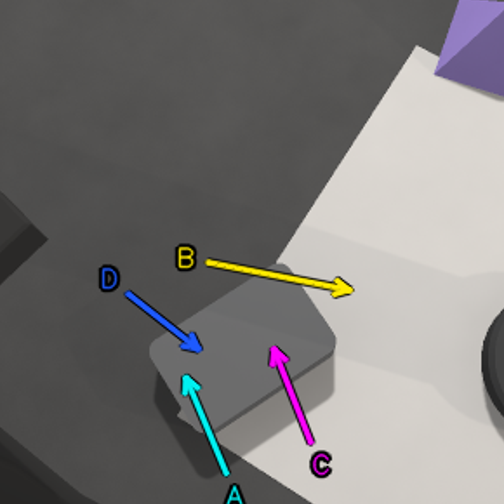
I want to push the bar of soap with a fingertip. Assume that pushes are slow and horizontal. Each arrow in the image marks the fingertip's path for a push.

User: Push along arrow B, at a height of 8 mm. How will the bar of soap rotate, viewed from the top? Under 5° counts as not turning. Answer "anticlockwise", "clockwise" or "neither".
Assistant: clockwise
